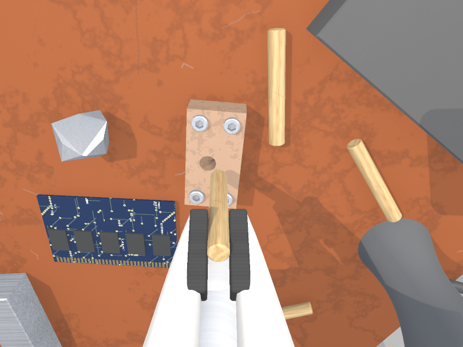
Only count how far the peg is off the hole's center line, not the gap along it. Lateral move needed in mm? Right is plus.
-5.4 mm

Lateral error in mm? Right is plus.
5.4 mm

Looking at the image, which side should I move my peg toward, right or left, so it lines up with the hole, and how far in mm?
Left, 5.4 mm

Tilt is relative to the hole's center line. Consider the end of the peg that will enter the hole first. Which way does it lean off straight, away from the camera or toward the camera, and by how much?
Away from the camera, 2°

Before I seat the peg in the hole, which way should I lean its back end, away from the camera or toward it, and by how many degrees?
Away from the camera, by 2 degrees.

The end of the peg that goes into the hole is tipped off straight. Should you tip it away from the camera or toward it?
toward

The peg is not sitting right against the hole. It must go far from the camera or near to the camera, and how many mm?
Near to the camera, by 2.1 mm.

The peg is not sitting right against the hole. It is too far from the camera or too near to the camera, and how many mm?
Too far from the camera, by 2.1 mm.

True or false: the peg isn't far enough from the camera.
False

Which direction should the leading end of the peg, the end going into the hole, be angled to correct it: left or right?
right
